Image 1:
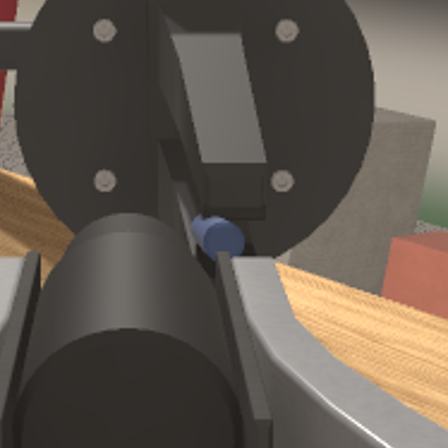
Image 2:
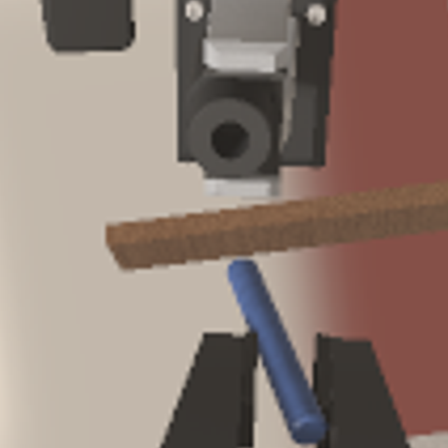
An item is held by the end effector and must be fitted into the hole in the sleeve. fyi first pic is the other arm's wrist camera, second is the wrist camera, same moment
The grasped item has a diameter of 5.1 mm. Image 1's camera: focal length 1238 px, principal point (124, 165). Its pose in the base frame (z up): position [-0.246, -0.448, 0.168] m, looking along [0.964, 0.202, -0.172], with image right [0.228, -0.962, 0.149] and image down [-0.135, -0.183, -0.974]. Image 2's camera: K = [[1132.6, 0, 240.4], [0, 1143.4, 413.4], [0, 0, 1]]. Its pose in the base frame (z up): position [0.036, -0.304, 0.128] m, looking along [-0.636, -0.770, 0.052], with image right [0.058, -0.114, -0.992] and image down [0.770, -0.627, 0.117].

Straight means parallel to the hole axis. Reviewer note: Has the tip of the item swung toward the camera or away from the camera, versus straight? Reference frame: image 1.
The tip has swung 14° toward the camera.

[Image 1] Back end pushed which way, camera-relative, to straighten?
Toward the camera.

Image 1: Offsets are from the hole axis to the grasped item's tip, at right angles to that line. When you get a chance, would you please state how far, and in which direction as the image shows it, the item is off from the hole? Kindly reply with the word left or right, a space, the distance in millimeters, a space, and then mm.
right 11.3 mm

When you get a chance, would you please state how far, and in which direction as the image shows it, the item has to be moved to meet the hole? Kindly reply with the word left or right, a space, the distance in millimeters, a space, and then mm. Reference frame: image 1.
left 11.3 mm

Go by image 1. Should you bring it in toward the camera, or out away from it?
In toward the camera

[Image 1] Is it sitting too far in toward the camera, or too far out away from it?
Too far out away from it
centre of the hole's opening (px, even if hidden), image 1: (128, 278)
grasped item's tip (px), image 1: (224, 242)
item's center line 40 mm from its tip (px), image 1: (207, 229)
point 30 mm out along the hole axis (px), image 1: (128, 202)
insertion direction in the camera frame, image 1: [0.00, 0.24, -0.97]
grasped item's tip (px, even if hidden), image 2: (241, 269)
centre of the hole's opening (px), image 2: (230, 140)
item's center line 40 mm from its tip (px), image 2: (305, 422)
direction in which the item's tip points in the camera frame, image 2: [-0.21, -0.61, 0.76]
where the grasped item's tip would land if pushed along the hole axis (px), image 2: (246, 204)
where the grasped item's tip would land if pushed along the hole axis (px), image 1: (240, 306)

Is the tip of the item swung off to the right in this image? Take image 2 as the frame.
No.

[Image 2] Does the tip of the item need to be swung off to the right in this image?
Yes.
